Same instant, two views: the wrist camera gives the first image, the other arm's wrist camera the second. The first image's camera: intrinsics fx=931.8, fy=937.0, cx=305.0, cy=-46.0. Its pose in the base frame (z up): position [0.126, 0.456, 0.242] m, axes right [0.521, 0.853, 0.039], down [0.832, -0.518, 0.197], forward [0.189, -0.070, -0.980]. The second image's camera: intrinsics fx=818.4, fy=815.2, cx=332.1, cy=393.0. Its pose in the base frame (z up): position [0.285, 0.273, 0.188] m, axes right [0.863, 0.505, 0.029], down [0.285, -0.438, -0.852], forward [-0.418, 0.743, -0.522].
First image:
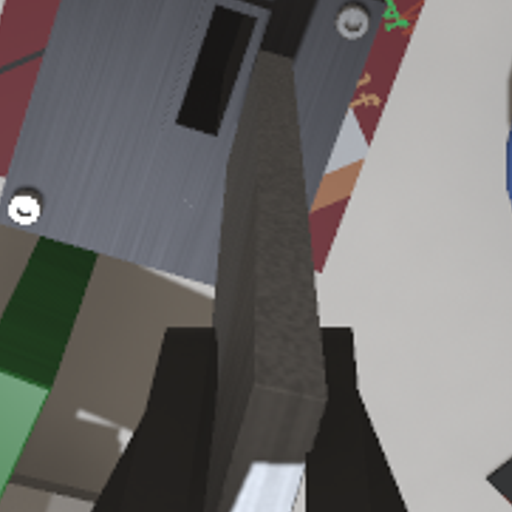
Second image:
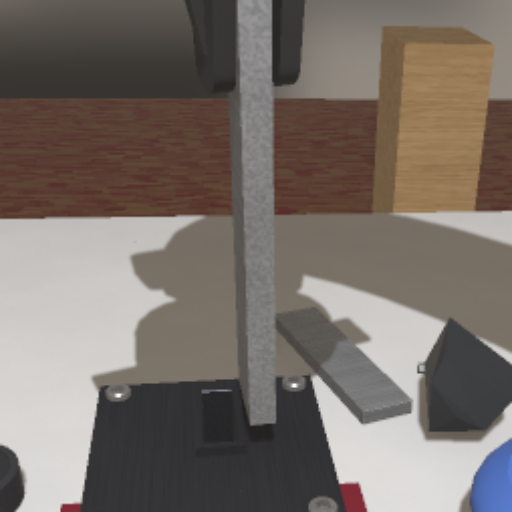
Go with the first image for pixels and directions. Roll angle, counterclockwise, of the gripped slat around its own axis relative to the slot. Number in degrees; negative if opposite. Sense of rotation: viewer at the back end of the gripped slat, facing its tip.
+3
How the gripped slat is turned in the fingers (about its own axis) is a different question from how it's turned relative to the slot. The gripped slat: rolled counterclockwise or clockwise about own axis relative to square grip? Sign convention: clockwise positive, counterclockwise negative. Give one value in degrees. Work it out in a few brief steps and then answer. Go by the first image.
Across its tip, its midline runs from (242, 107) to (275, 115)
Square in the fingers, that would run from (242, 111) to (276, 111)
So it's rolled about 16° clockwise
=> +16
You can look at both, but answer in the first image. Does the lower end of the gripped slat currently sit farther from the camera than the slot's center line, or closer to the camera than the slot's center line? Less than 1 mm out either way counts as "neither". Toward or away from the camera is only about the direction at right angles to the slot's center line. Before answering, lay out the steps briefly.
The first image: tip at (259, 111), slot at (216, 71)
The second image: tip at (256, 400), slot at (218, 414)
Let g be the gap along the axis, d the offset away from the first image's camera, and s the offset to the right in the first image
s ≈ 9.0 mm
In the first image it looks 6.1 mm out along the axis: 0.32 g + 0.94 d - 0.07 s = 6.1
In the second image it looks 3.1 mm out along the axis: 0.84 g - 0.53 d + 0.13 s = 3.1
Solving: g = 5.6 mm, d = 5.2 mm
=> farther
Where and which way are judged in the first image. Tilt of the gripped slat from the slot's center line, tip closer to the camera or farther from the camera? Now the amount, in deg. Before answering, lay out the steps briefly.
If it were straight, the gripped slat would be seen about 21° from end-on
It's seen about 20° from end-on
Its back end leans 21 - 20 = 1° closer to the camera, so its tip points farther from the camera
=> 1 degree farther
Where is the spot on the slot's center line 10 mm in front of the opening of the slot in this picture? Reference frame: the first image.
(213, 88)
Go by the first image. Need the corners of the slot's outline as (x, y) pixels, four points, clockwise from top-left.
(216, 5), (255, 18), (215, 134), (176, 122)
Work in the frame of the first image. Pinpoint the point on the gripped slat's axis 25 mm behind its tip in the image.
(258, 164)
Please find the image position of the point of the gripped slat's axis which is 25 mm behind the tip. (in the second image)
(254, 314)
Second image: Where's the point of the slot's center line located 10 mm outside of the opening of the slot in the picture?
(216, 382)
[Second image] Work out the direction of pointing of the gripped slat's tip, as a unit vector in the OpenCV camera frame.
[-0.03, 0.86, 0.51]
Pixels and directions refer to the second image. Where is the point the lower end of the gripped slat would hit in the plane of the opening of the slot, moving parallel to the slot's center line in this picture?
(257, 418)
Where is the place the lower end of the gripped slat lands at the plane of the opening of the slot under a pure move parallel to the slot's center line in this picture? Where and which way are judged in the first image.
(259, 101)
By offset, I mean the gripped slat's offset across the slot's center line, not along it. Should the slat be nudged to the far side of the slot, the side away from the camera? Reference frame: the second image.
Yes
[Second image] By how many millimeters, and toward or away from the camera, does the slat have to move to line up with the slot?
2.7 mm away from the camera.
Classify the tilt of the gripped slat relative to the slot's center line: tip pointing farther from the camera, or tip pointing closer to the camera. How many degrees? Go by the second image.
1 degree closer
